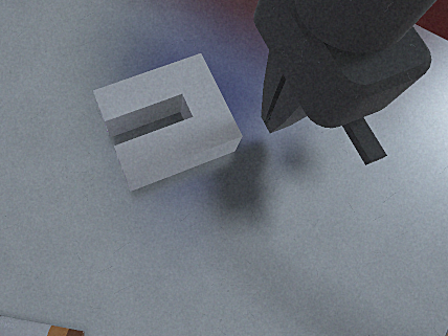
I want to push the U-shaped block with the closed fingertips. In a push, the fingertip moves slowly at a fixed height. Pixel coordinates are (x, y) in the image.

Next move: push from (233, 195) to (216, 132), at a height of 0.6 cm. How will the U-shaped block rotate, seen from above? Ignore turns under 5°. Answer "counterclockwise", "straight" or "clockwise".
counterclockwise
